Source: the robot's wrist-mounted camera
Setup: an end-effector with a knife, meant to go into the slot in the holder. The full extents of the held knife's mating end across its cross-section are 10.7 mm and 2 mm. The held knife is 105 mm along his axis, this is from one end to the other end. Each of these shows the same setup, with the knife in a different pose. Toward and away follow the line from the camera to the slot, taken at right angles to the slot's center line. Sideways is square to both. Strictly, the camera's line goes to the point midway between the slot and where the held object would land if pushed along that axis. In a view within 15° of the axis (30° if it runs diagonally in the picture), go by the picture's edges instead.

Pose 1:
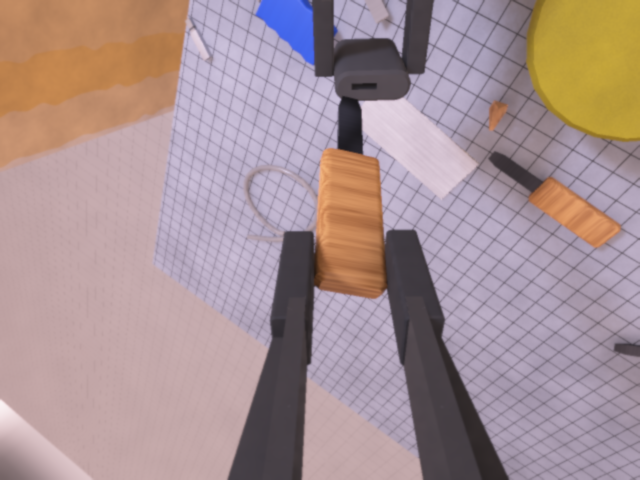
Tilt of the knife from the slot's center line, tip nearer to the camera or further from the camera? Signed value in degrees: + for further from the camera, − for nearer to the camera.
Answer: -11.6
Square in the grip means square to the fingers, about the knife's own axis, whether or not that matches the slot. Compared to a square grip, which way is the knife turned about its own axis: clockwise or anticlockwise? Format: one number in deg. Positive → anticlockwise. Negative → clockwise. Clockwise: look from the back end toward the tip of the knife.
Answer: -15.5
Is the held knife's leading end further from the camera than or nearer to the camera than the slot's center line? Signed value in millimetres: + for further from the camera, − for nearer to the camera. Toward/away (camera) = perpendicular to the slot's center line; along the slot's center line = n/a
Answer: 2.7
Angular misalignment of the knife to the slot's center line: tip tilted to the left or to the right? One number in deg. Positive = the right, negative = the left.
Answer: 3.9
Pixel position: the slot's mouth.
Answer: [364, 86]
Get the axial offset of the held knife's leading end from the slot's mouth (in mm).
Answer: 4.1 mm

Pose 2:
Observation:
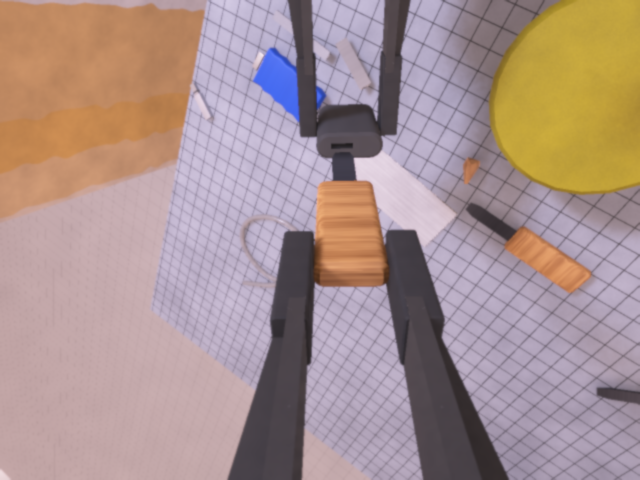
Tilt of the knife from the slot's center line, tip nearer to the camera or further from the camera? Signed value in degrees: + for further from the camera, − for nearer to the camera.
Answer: 0.0
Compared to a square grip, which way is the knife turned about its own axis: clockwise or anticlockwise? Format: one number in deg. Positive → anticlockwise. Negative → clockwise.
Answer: 0.0
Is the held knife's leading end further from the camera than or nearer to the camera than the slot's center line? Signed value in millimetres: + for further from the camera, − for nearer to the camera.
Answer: 0.0
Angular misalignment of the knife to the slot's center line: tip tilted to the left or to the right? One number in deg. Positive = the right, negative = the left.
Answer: 0.0
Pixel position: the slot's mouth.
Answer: [341, 146]
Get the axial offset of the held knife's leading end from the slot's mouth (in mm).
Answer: 10.2 mm

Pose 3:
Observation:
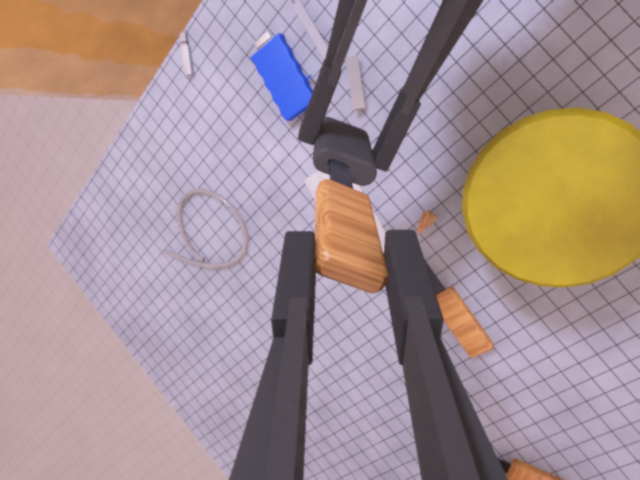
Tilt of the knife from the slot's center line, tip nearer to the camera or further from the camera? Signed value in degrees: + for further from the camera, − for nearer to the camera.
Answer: 2.9
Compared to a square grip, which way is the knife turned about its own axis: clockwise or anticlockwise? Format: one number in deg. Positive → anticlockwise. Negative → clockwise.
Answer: -24.4
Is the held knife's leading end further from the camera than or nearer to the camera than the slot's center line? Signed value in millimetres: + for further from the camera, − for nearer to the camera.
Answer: -3.2
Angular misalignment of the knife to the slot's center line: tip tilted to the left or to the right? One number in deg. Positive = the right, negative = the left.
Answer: -1.3
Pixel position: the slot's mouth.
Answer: [338, 165]
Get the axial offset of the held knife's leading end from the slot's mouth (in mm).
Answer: 3.3 mm

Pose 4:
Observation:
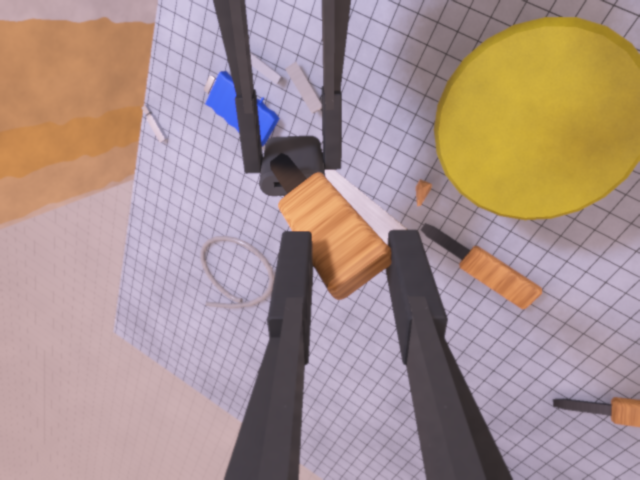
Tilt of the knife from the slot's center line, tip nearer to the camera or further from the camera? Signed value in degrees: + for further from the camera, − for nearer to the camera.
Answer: 2.2
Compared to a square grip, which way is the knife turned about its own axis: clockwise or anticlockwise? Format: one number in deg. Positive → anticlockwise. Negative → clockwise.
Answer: 30.7
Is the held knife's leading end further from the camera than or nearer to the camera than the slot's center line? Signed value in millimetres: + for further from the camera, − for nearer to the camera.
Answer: -14.7
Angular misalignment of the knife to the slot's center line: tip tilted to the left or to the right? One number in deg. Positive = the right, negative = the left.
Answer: -16.9
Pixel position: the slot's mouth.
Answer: [285, 184]
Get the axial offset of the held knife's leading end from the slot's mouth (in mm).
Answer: 1.8 mm

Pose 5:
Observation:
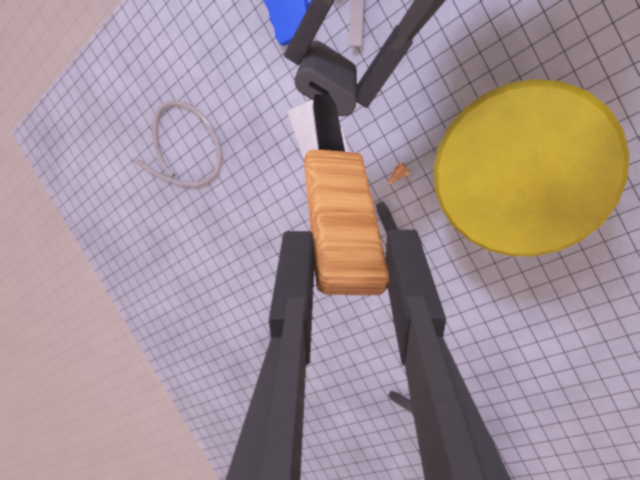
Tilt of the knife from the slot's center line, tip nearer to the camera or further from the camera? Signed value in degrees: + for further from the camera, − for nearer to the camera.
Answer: -12.2
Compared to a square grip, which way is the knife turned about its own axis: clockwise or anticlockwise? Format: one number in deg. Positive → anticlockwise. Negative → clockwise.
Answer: -11.9
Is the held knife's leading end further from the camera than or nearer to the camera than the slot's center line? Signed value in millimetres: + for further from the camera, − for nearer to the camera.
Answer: -6.8
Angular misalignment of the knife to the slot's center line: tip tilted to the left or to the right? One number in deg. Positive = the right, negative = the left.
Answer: -12.2
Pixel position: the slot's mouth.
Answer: [319, 89]
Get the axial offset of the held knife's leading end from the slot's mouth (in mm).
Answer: 26.7 mm

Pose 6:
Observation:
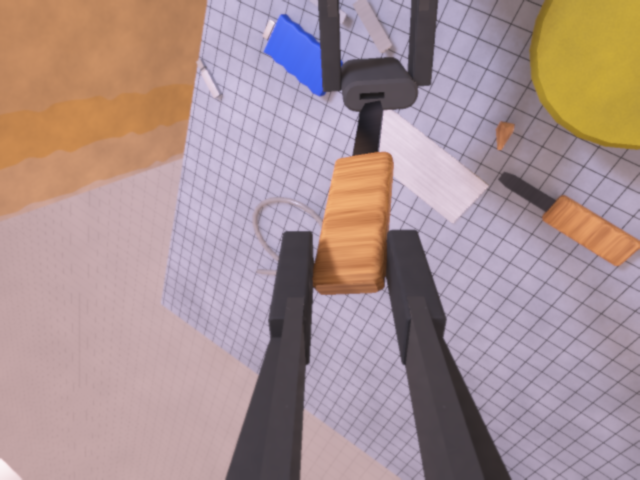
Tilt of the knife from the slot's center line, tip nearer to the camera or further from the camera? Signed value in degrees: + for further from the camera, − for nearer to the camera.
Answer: -13.4
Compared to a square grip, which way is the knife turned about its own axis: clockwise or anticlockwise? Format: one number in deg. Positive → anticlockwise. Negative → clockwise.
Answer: 16.1
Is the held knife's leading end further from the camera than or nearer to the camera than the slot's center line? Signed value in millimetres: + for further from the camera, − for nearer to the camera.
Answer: 2.2
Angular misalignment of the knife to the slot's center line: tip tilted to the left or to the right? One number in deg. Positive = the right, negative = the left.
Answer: 13.8
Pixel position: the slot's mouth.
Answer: [372, 95]
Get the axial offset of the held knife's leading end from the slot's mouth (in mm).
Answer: 3.4 mm

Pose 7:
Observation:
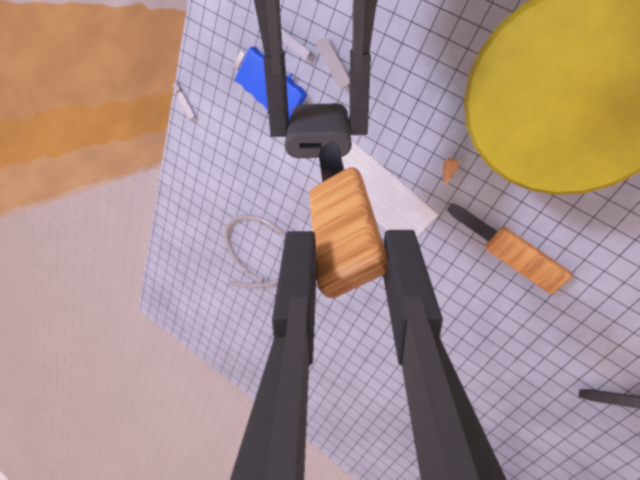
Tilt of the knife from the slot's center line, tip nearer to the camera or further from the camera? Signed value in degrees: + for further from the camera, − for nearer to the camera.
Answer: -2.7
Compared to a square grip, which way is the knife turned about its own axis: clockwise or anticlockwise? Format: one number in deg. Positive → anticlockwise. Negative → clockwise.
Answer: 29.6
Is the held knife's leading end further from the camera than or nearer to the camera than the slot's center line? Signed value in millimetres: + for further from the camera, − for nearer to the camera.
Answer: -3.7
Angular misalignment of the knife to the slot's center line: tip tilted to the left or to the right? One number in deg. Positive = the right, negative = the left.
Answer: -4.8
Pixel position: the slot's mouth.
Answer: [310, 145]
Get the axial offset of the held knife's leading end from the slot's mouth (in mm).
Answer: 7.6 mm

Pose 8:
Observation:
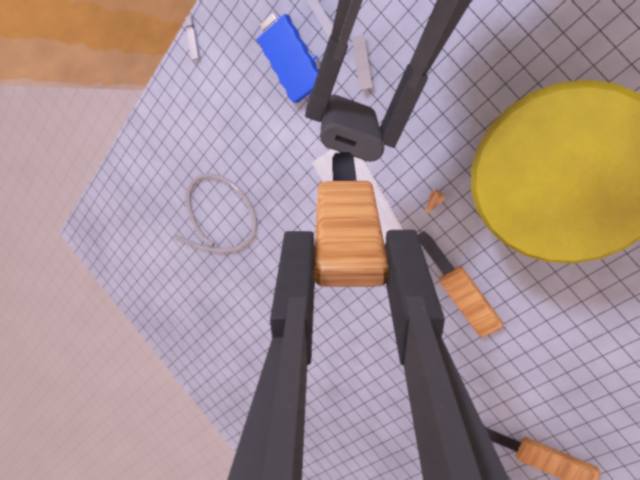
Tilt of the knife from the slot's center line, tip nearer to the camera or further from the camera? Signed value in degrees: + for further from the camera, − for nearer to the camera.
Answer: 1.2
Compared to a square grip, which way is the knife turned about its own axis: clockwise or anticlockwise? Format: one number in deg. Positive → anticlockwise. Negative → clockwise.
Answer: 0.0
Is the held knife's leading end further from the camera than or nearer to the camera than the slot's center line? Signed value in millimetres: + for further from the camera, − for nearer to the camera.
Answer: 2.3
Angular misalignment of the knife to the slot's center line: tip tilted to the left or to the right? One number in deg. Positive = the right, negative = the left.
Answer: -0.7
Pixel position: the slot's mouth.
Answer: [345, 140]
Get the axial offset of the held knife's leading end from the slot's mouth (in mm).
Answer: 10.6 mm
